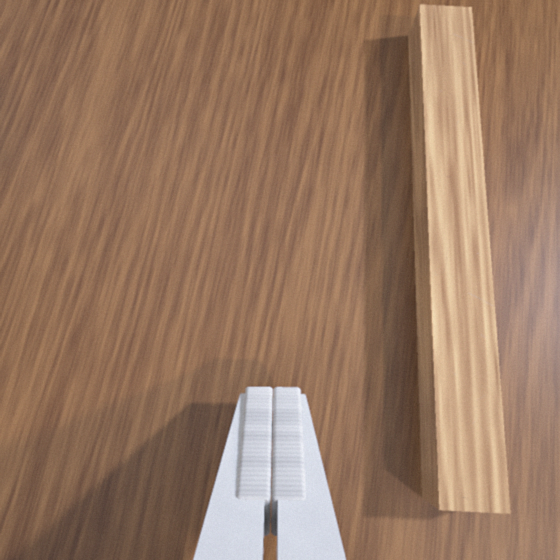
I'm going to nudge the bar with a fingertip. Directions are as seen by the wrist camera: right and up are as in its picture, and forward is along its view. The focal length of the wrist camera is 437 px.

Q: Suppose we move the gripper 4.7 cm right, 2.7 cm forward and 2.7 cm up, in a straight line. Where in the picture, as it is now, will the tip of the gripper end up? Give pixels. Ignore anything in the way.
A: (418, 300)

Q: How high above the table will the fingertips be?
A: -1.0 cm

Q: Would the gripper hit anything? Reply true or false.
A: true
